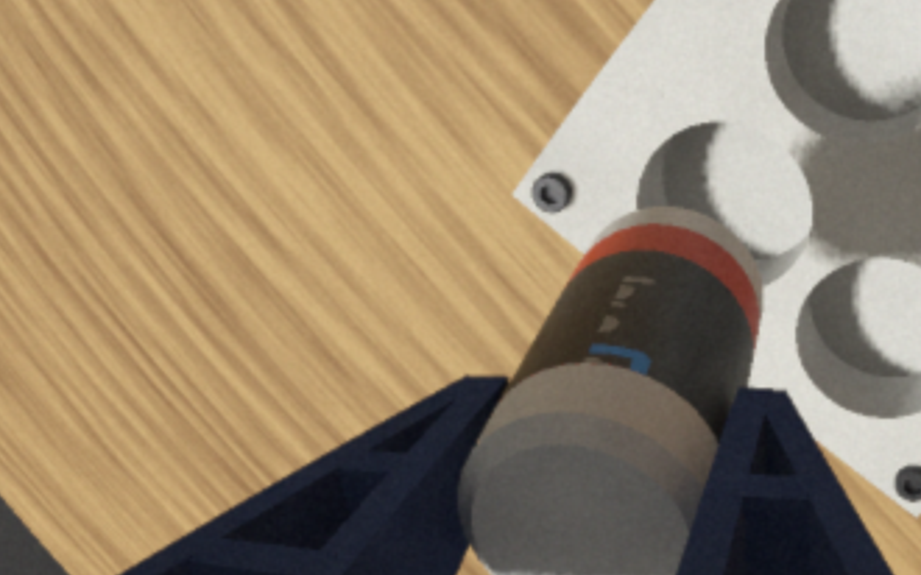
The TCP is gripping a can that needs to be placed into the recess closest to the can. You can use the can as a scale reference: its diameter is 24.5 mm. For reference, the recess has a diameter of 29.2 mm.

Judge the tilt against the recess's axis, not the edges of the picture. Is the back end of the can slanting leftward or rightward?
It slants rightward.
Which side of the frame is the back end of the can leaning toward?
Right
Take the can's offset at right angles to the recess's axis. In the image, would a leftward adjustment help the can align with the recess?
Yes
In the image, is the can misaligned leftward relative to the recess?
No
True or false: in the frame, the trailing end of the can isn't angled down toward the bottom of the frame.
False
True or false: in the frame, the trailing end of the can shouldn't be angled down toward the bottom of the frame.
True
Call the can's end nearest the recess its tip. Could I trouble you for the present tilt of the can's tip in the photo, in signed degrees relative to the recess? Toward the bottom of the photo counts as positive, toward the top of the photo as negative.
-3°
